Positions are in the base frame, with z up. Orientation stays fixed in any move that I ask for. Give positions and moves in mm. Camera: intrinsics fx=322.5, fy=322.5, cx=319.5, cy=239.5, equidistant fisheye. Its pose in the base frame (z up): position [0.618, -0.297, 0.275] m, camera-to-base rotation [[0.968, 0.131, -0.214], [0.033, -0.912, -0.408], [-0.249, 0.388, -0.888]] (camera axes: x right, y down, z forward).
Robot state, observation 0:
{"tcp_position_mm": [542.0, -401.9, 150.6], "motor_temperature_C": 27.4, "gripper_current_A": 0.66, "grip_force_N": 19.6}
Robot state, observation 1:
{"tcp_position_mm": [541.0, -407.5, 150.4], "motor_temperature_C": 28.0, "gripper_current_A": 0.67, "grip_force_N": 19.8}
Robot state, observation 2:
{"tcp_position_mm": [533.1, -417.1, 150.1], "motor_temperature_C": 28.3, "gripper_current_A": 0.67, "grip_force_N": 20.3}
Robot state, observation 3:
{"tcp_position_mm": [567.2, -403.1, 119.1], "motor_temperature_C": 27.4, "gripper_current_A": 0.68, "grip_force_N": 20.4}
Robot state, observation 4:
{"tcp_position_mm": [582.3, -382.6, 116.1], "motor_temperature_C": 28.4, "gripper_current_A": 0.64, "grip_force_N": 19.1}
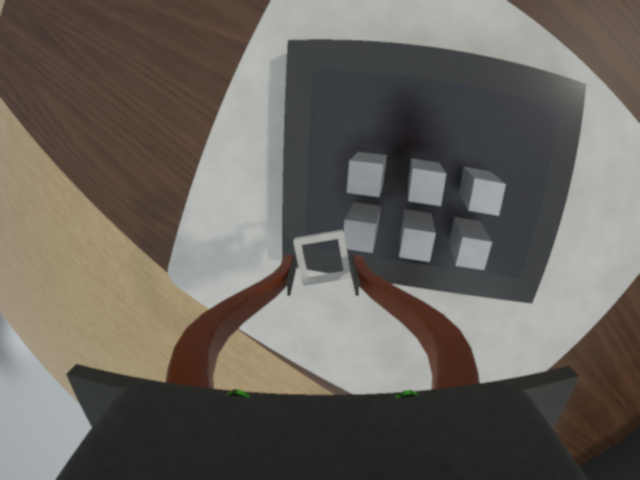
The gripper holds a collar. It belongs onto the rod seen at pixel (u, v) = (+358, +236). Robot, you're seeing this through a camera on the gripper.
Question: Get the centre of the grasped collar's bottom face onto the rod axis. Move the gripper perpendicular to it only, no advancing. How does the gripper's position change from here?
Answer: [16.2, 1.6, 0.0]

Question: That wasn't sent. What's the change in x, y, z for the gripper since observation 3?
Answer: [15.1, 20.5, -3.0]

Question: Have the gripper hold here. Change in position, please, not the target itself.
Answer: [0.0, 0.0, 0.0]
